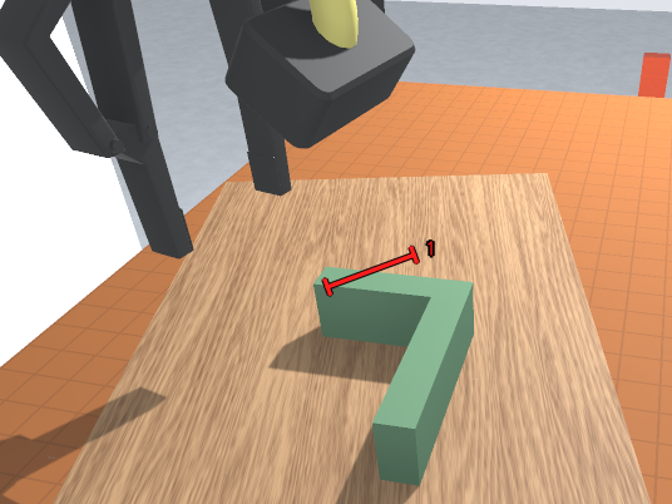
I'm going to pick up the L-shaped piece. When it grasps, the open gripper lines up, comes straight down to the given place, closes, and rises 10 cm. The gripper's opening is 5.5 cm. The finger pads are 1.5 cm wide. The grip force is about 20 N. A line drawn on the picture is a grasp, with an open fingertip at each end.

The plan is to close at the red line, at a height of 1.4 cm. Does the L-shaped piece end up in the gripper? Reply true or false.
false
